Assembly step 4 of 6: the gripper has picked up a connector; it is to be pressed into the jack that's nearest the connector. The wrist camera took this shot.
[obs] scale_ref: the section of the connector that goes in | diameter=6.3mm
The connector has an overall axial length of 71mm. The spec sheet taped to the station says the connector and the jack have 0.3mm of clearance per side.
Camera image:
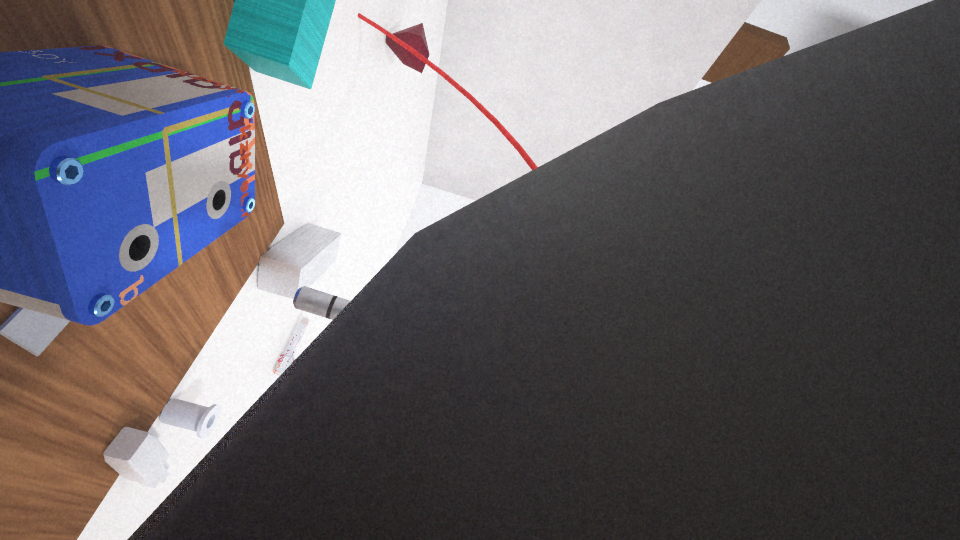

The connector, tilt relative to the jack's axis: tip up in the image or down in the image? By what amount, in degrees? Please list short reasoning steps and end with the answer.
Tip at (296, 296)
10 mm back along its center line: (333, 307)
If it were straight, that would be at (333, 306)
The difference has a component of 0.9 px down in the image
At about 3.8 px/mm, that's 0.9 / 3.8 = 0.2 mm
Its tail end leans asin(0.2 / 10) = 1° that way, so its tip points up in the image
=> Up, 1 deg

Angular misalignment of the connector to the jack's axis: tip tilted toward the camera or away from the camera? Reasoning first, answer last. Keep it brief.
Tip at (296, 296)
10 mm back along its center line: (333, 307)
If it were straight, that would be at (333, 306)
The difference has a component of 0.9 px away from the camera
At about 0.87 px/mm, that's 0.9 / 0.87 = 1.0 mm
Its tail end leans asin(1.0 / 10) = 6° that way, so its tip points toward the camera
=> Toward

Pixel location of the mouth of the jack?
(139, 247)

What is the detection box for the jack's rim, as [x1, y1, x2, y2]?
[128, 234, 150, 260]

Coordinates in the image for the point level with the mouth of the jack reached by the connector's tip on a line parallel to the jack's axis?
(138, 250)

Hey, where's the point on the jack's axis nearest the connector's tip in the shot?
(297, 293)
